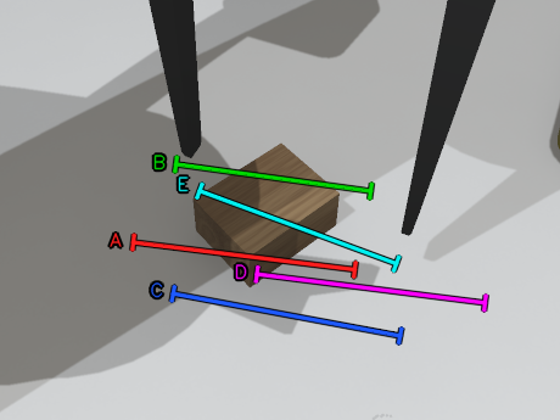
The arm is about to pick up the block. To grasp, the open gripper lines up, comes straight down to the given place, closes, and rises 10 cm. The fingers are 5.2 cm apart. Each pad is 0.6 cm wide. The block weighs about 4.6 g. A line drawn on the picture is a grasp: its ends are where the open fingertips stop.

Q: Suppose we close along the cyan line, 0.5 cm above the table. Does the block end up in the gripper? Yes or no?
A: Yes
